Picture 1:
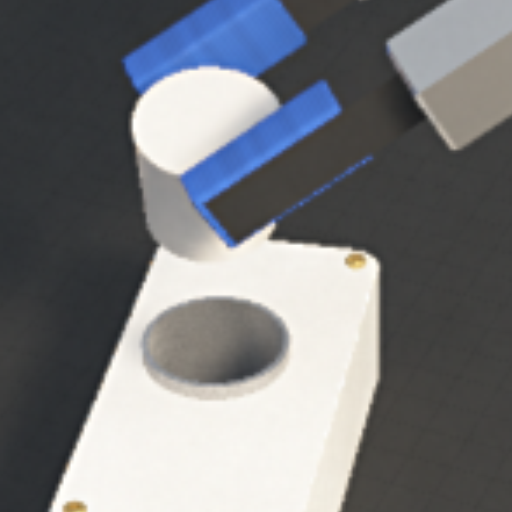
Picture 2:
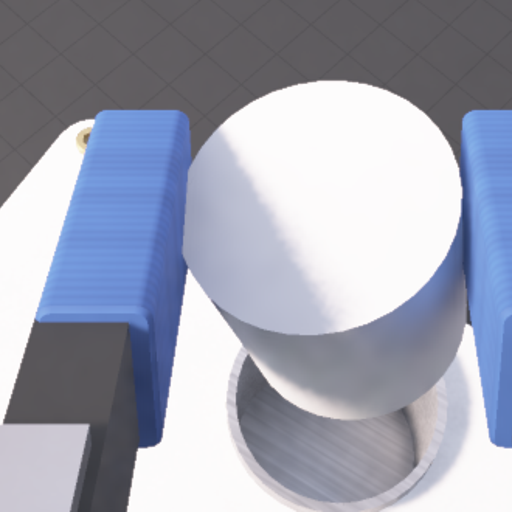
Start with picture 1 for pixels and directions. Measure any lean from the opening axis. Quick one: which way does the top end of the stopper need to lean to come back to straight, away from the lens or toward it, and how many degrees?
Away from the lens, 14°

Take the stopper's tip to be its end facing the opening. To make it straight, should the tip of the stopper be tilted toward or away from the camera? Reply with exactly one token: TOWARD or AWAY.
TOWARD

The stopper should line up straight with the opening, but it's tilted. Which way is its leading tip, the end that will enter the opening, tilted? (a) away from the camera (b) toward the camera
a
